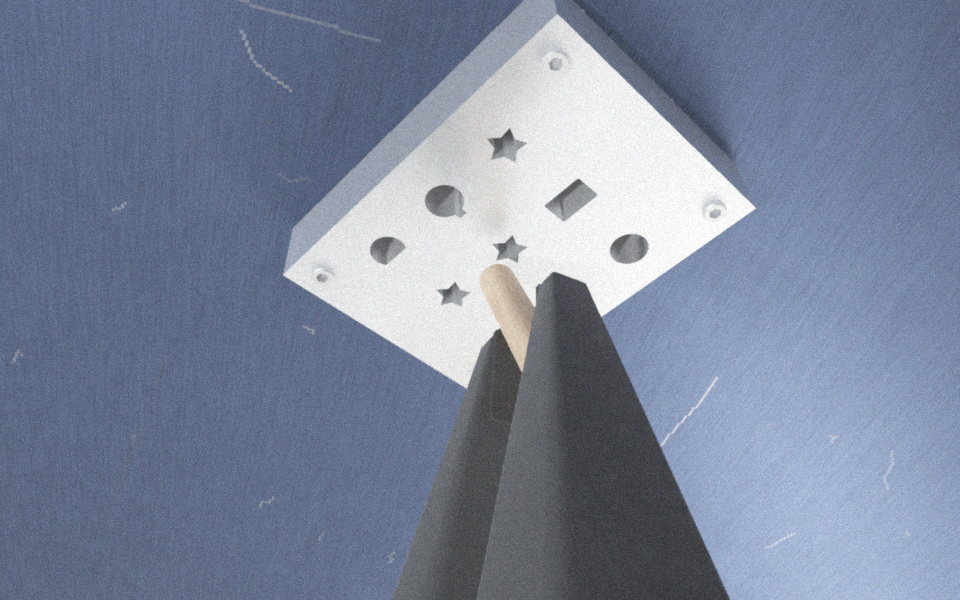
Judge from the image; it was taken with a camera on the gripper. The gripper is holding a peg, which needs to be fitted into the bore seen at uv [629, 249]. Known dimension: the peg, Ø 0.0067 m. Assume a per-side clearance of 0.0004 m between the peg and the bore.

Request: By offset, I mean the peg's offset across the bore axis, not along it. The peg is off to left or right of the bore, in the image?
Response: Left
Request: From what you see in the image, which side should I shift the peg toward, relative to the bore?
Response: The right
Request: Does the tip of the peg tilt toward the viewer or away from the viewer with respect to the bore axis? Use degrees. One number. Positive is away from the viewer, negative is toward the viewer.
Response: 18
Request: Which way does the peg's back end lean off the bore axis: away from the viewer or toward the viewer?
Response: toward
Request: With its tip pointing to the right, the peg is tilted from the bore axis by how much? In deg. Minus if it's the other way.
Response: -12
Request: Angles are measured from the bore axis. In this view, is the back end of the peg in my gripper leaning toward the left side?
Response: No
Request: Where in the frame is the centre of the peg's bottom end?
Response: (497, 280)
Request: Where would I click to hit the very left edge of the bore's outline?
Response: (609, 252)
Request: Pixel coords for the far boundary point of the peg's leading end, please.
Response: (501, 296)
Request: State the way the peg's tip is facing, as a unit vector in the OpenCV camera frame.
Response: [-0.18, -0.38, 0.91]
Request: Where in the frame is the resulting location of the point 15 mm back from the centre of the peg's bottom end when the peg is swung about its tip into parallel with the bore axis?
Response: (500, 338)
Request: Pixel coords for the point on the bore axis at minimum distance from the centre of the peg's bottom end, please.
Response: (636, 276)
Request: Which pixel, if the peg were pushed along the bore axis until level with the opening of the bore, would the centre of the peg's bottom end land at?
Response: (495, 253)
